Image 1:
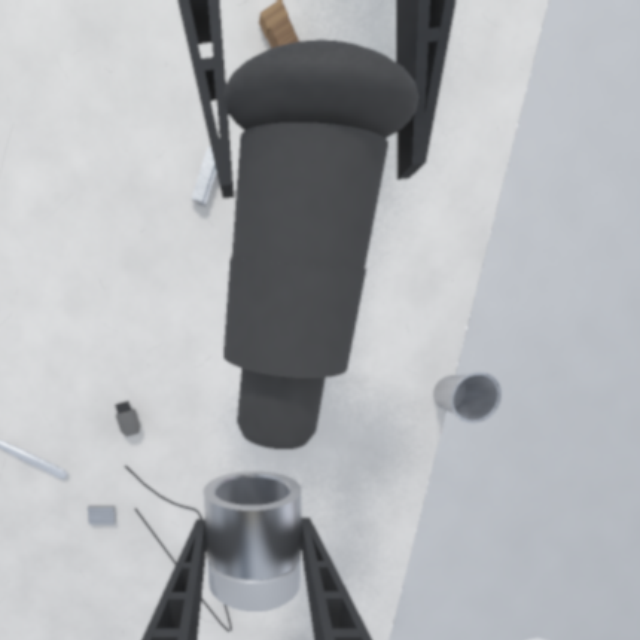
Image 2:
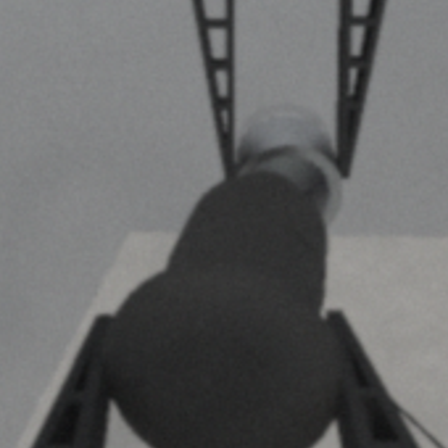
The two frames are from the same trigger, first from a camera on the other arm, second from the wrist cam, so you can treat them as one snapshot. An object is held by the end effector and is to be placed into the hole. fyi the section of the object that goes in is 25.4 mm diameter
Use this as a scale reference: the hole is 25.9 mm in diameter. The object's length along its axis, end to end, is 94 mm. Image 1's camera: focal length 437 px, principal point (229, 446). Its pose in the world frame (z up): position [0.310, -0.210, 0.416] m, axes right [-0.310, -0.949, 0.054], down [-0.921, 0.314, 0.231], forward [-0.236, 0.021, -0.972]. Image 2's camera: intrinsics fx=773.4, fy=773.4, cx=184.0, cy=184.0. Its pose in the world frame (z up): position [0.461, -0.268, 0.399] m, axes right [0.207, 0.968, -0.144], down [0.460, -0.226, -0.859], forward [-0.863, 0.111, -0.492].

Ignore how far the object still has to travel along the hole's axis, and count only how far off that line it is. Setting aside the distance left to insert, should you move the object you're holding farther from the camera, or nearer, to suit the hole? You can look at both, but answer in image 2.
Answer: Farther

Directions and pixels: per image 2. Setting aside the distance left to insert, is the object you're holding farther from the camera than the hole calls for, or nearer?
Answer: Nearer

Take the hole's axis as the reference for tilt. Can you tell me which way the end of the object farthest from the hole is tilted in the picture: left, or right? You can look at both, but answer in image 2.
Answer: Left

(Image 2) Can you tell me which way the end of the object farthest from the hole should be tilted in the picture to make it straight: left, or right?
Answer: Right

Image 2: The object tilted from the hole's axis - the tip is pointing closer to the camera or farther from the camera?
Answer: farther

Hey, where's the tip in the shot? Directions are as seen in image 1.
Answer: (275, 435)

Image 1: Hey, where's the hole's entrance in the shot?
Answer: (252, 488)

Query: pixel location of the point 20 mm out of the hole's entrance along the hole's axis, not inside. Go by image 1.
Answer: (250, 433)

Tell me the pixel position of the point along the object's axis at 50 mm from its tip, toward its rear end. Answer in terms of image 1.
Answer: (296, 267)

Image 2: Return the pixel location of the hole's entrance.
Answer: (288, 195)

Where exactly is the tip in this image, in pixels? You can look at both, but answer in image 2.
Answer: (265, 207)

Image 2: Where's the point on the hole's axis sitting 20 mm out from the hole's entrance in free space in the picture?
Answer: (291, 225)

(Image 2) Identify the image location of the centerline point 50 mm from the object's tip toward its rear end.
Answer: (244, 285)

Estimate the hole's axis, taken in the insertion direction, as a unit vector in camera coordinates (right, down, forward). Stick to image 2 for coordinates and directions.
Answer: [0.07, -0.44, 0.90]

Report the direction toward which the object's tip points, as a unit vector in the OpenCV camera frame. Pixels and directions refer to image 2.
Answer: [0.19, -0.33, 0.92]

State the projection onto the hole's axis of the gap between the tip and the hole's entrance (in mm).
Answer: 21 mm

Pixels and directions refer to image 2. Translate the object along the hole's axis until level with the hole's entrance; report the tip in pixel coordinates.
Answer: (263, 176)

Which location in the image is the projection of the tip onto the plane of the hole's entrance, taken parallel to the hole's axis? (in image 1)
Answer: (275, 496)
